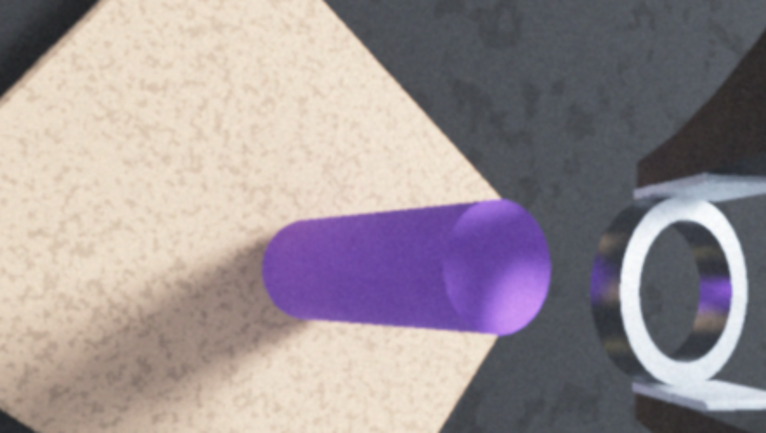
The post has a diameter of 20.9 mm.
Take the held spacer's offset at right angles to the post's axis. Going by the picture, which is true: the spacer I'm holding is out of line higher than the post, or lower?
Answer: lower

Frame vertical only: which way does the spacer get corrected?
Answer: Toward the top

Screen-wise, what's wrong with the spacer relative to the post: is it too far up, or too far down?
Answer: It's too far down on the screen.

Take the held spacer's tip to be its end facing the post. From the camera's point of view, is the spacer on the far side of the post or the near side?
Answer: The far side

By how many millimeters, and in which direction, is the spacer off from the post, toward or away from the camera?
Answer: 20.6 mm away from the camera
